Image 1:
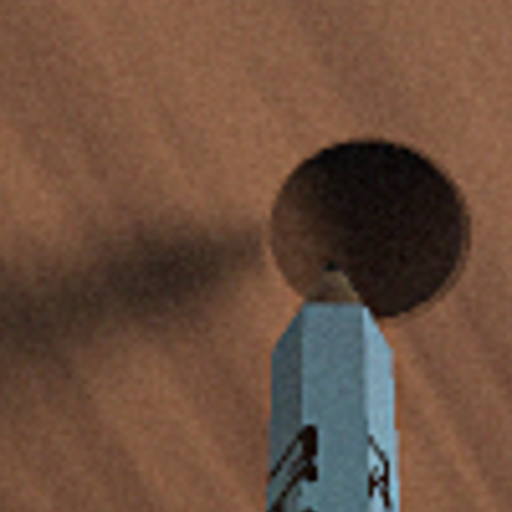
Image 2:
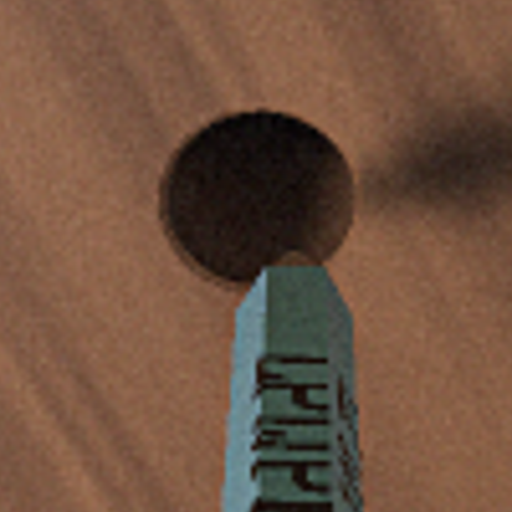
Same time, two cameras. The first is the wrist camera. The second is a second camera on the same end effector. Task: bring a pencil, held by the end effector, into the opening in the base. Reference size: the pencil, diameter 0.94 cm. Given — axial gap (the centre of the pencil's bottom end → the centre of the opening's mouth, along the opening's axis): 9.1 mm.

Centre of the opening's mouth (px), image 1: (366, 234)
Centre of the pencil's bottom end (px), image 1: (331, 265)
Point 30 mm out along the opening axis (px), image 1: (370, 381)
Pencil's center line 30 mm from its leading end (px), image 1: (332, 452)
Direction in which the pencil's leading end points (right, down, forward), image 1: [-0.01, -0.54, 0.84]
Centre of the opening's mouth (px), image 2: (261, 203)
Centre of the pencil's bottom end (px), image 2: (294, 252)
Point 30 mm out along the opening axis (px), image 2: (257, 351)
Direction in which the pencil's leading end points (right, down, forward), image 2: [0.01, -0.37, 0.93]
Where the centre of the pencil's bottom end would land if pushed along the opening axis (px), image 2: (294, 211)
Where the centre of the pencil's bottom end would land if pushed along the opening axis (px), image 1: (331, 225)

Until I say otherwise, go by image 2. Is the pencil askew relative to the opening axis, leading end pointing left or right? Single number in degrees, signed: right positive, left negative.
0

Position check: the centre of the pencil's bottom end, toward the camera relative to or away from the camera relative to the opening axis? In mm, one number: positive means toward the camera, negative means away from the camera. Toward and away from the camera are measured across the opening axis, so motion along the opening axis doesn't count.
-0.8

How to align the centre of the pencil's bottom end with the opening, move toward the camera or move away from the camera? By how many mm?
Toward, 0.8 mm

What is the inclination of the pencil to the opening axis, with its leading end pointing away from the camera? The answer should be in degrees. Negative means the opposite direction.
4

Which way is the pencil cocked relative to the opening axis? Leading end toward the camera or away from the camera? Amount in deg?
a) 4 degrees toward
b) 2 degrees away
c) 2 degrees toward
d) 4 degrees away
d

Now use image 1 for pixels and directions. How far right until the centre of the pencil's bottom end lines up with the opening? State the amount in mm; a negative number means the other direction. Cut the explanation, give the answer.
3.0

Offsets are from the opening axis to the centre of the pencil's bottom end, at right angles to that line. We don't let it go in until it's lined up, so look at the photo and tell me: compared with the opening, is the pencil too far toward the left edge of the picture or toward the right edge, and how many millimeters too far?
Toward the left edge, 3.0 mm
